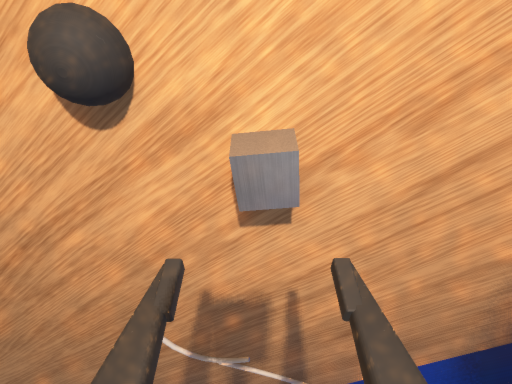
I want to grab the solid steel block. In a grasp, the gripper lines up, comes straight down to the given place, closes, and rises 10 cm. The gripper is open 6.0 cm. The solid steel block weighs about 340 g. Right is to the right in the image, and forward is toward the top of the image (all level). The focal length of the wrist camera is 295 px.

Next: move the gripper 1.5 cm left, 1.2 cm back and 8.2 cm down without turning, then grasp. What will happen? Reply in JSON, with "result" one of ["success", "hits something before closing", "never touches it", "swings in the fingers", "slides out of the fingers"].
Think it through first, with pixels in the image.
Open fingertips: [186, 170] and [279, 170]
Their height above the table: 1.0 cm
Way in: a finger hits the solid steel block at [291, 180].
Answer: {"result": "hits something before closing"}
